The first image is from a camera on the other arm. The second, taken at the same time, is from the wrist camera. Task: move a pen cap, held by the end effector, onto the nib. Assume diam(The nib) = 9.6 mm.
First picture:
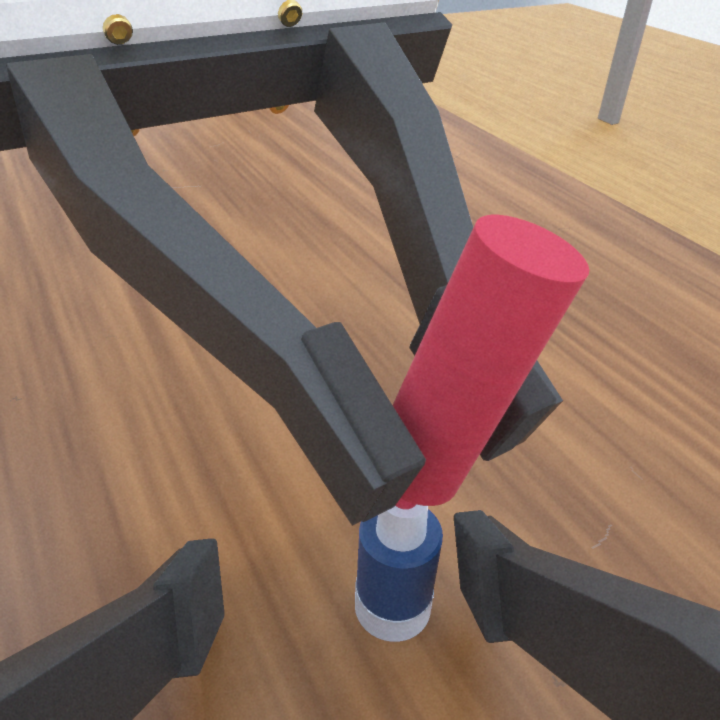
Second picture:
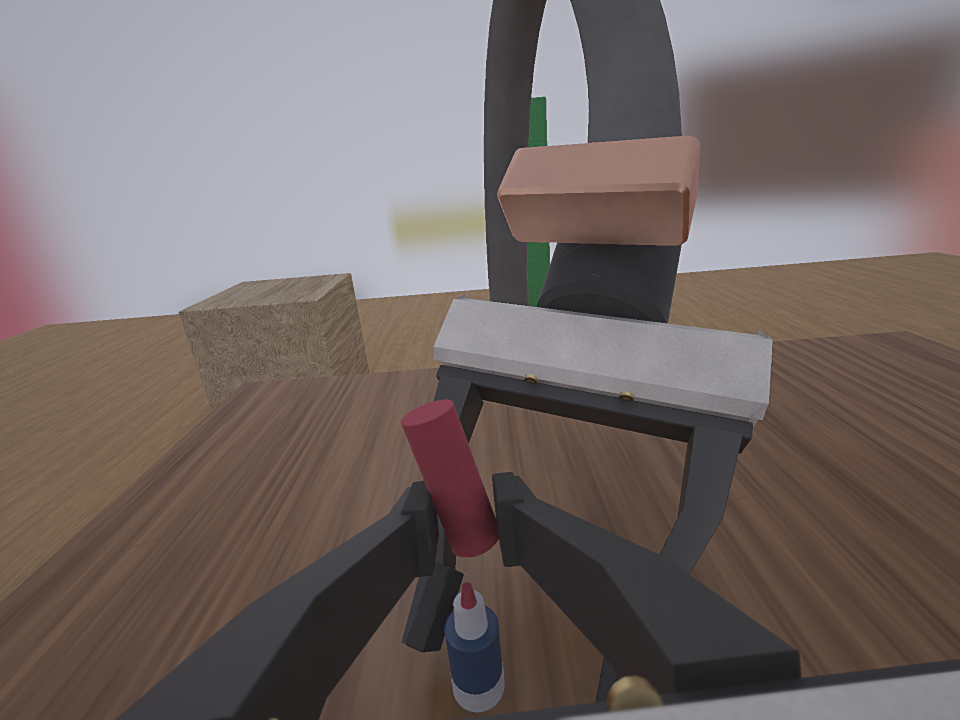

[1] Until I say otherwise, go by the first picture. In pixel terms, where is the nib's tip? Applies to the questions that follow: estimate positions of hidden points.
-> (407, 476)

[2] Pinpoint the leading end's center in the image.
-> (414, 469)

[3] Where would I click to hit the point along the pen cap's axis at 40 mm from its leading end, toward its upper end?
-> (528, 253)

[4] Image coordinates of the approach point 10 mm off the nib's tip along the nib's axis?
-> (411, 436)

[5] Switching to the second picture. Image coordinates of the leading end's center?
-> (476, 539)

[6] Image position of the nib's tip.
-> (466, 586)

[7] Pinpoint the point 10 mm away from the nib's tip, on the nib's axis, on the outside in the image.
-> (463, 559)

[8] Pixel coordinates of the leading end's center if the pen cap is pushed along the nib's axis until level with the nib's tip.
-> (479, 567)

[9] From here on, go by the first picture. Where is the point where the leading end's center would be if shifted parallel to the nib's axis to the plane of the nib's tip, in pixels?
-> (409, 510)

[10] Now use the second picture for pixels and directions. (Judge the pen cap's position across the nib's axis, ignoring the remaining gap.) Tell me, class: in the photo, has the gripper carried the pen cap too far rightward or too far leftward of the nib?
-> It has carried it too far rightward.

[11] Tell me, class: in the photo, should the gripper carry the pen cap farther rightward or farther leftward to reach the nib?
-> It should carry it farther leftward.

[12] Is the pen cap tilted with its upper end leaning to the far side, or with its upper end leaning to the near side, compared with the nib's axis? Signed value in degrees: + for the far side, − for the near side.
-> 8

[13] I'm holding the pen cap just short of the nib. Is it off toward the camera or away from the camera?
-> It's off away from the camera.

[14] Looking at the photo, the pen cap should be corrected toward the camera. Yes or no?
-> Yes

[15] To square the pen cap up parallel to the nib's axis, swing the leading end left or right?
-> Left
